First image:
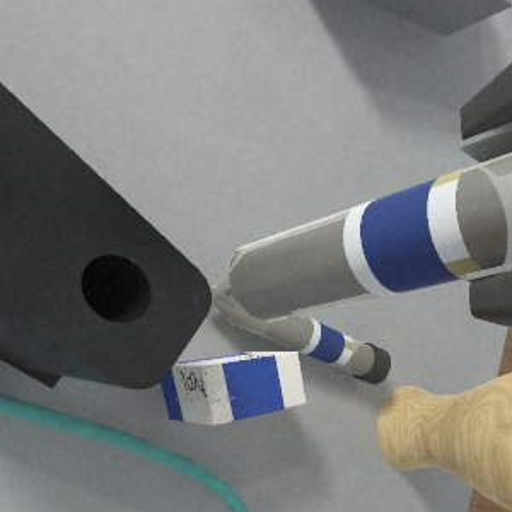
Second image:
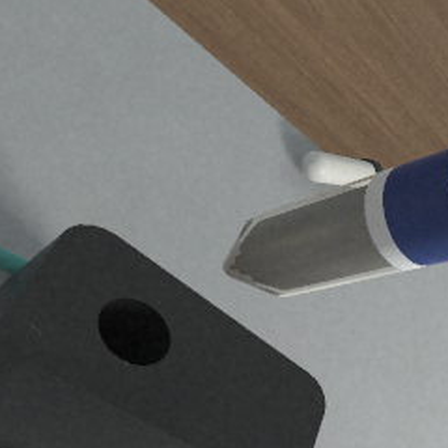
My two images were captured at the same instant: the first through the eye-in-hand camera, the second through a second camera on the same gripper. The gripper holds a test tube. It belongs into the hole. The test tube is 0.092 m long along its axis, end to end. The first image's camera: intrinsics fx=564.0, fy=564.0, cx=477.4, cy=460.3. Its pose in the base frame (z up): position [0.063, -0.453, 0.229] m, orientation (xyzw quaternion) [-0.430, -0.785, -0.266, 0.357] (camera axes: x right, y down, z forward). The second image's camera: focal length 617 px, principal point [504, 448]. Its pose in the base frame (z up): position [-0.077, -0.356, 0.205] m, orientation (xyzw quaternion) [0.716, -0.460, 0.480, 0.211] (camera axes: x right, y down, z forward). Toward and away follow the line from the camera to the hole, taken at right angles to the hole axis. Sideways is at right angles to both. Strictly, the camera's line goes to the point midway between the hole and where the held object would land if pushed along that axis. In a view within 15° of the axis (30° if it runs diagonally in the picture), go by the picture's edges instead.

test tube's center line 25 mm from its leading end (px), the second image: [314, 244]
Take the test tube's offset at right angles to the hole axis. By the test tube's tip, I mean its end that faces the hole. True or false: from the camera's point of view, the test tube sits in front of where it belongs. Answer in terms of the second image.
True
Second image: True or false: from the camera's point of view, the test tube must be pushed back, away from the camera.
True
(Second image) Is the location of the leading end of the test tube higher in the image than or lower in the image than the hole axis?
higher
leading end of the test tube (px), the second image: [231, 268]
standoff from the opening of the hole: 42.1 mm
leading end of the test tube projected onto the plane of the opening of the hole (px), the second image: [128, 328]
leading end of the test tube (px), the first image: [222, 295]
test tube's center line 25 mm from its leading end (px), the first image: [298, 273]
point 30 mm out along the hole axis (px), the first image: [183, 290]
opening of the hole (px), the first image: [117, 289]
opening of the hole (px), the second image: [135, 331]
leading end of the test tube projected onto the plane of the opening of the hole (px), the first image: [124, 293]
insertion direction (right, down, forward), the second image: [-0.83, 0.19, 0.53]
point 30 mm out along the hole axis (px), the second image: [205, 291]
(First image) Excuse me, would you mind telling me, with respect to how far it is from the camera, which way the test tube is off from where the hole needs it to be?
Too far from the camera
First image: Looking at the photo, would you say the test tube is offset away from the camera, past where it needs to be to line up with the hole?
Yes
